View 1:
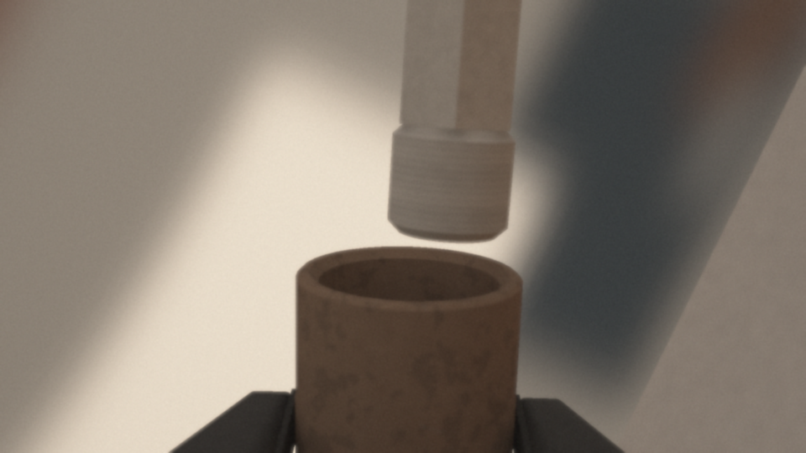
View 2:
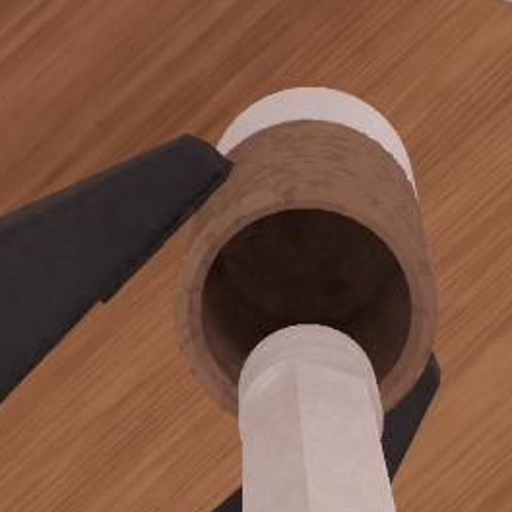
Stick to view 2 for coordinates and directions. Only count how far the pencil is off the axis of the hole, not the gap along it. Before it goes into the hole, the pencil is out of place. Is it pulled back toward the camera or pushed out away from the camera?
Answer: Pushed out

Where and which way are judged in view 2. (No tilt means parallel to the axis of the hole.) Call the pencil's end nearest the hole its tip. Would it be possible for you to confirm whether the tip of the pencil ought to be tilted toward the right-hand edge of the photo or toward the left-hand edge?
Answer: It ought to be tilted toward the right-hand edge.

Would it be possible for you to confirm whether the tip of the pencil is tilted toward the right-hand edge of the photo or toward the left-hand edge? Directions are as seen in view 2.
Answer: It is tilted toward the left-hand edge.
